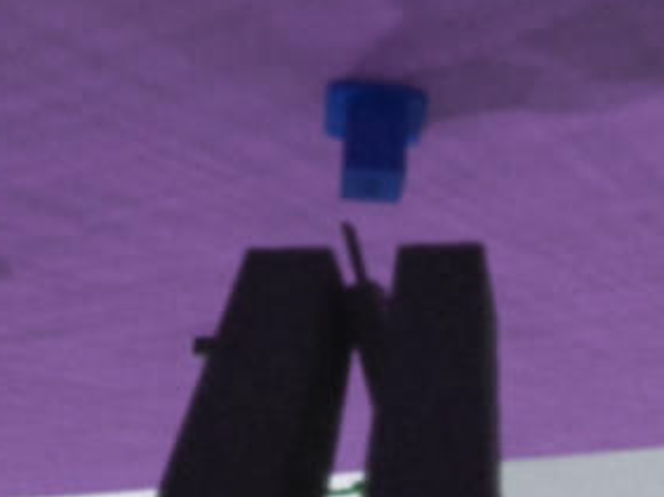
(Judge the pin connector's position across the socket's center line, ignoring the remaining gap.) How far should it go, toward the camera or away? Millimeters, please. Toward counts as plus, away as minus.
+2.3 mm
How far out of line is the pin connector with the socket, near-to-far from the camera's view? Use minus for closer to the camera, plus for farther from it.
+2.3 mm
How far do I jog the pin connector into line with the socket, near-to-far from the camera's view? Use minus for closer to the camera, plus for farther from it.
-2.3 mm
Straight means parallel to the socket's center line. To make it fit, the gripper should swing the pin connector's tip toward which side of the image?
Right
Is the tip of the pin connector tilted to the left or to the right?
The tip is tilted to the left.
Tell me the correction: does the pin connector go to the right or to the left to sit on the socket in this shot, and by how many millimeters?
To the right, 2.3 millimeters
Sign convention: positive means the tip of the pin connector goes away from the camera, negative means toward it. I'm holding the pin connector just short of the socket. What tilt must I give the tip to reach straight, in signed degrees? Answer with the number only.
5
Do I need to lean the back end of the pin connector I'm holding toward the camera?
Yes.
